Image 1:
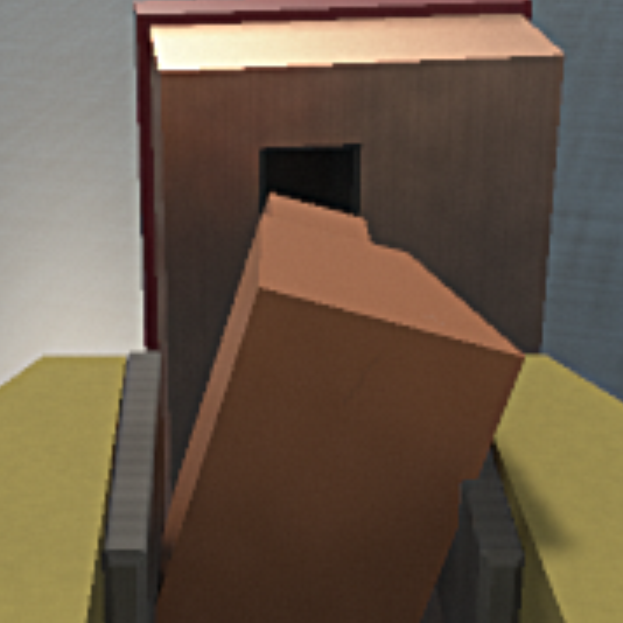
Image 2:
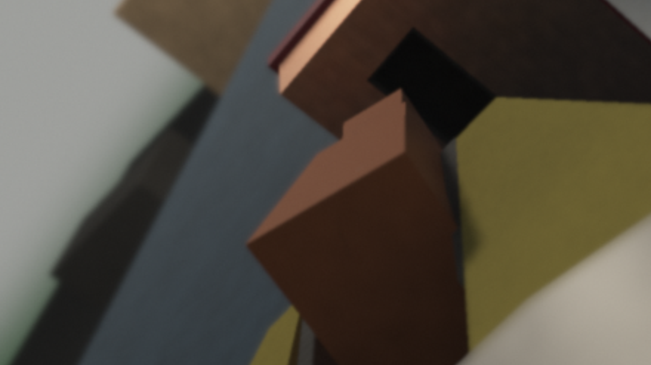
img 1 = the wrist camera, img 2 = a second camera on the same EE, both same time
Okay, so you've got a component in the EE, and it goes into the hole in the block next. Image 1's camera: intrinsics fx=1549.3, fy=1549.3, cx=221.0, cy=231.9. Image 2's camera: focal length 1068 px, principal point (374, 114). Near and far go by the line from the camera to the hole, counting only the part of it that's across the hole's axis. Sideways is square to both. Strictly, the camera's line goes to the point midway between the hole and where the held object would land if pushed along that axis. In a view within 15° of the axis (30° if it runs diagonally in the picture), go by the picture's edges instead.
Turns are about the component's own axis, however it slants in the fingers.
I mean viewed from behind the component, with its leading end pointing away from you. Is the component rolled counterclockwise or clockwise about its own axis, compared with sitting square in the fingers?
clockwise
